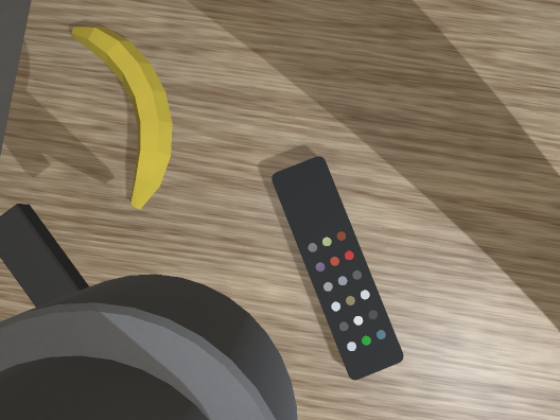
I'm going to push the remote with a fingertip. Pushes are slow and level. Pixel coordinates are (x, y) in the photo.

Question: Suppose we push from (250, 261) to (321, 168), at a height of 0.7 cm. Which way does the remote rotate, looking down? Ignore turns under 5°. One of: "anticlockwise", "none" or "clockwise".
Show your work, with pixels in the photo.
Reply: In the photo, it goes mostly up.
The center of mass is at (335, 264).
The push's line passes left of the center of mass.
Pushing up, left of the center of mass, turns it clockwise.
Answer: clockwise
